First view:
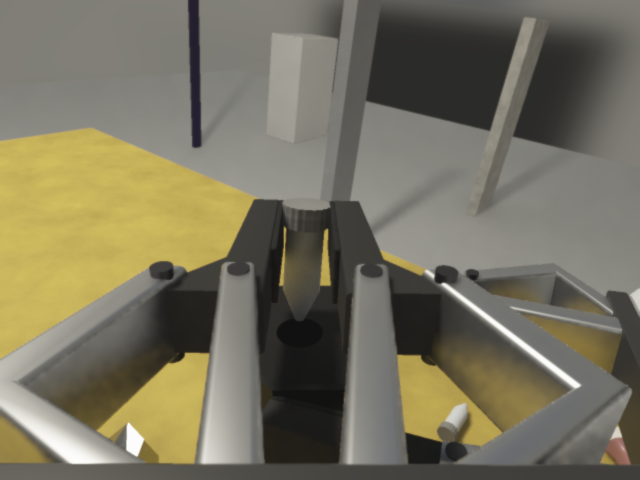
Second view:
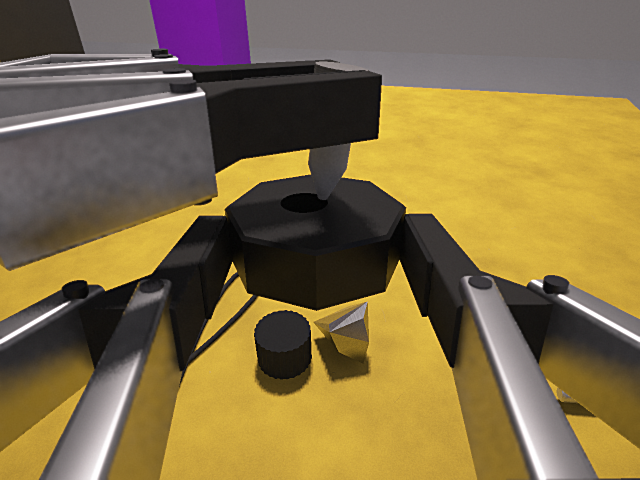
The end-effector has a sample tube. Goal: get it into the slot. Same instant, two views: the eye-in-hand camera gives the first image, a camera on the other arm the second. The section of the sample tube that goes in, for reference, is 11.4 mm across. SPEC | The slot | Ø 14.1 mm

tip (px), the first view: [299, 318]
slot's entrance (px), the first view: [299, 331]
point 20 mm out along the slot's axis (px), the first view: [300, 275]
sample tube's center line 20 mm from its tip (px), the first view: [303, 260]
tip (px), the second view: [322, 197]
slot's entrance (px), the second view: [304, 202]
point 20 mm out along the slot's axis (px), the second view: [302, 136]
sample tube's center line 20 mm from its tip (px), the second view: [332, 132]
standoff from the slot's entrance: 0.3 mm
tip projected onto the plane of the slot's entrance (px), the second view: [322, 198]
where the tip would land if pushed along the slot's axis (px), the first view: [299, 319]

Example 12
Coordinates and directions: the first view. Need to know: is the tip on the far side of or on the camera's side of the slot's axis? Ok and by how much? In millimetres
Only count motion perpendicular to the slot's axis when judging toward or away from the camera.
6.0 mm to the far side

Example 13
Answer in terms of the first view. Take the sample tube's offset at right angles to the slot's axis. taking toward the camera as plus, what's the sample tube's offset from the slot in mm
-6.0 mm

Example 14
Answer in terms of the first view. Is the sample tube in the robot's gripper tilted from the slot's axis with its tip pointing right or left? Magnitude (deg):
3° left

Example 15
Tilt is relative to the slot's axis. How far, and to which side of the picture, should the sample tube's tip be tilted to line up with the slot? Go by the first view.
3° to the right

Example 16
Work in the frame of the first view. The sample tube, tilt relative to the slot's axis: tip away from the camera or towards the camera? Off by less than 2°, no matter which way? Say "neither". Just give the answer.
towards

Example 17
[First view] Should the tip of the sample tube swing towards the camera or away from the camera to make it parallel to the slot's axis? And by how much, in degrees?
7° away
